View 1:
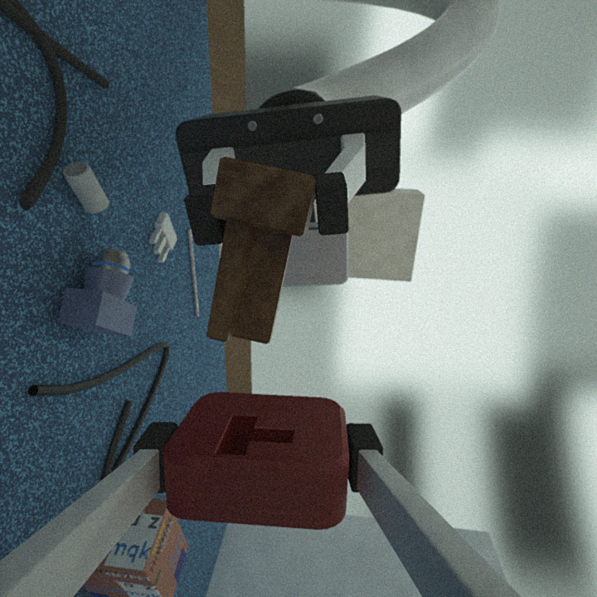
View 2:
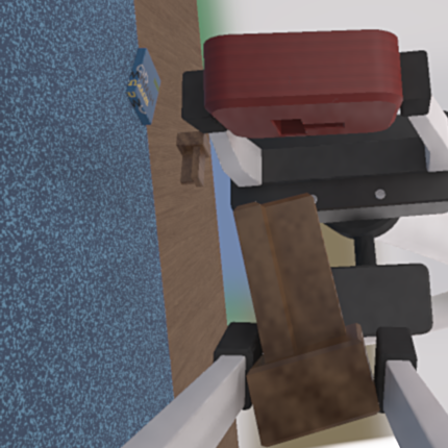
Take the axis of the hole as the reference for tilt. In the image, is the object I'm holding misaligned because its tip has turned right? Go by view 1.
No

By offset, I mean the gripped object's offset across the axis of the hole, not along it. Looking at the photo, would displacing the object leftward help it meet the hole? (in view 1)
No

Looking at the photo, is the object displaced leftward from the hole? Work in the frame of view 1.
Yes

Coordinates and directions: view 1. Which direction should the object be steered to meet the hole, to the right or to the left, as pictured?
It should be steered to the right.

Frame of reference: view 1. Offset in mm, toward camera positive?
-19.9 mm

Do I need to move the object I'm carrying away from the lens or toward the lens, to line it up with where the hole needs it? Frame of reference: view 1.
I need to move it toward the lens.
